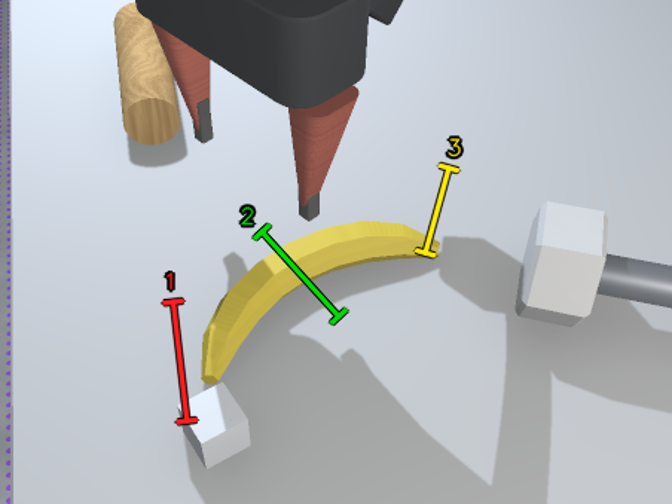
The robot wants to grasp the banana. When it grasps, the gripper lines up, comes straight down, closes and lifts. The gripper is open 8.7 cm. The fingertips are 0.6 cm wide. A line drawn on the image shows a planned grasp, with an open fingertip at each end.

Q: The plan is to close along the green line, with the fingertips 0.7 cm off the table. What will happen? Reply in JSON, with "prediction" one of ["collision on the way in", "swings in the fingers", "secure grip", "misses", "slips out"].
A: {"prediction": "secure grip"}
